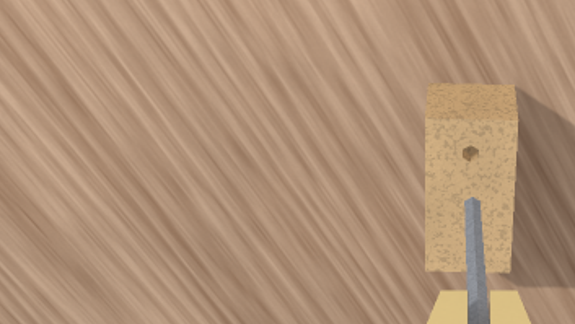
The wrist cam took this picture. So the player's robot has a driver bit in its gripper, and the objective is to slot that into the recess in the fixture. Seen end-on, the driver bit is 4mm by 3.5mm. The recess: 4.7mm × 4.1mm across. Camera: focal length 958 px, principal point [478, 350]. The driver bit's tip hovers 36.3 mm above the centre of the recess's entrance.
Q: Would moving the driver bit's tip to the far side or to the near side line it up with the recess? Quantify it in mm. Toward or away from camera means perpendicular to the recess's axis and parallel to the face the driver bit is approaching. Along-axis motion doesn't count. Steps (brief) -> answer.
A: Tip at [472, 204], recess at [470, 153]
Gap along the axis ≈ 36.3 mm
Pushed straight in, it lands at [472, 140]
Its miss has a component of 13.0 px to the near side
Scale that way ≈ 3.66 px/mm
Offset = 13.0 / 3.66 = 3.6 mm
Final answer: far side, 3.6 mm

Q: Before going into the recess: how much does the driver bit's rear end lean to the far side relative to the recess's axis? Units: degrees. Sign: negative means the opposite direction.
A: -8
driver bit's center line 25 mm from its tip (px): [474, 245]
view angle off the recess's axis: 24 degrees
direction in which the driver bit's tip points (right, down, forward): [-0.02, -0.46, 0.89]
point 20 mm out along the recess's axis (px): [470, 187]
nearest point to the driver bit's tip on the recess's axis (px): [470, 219]
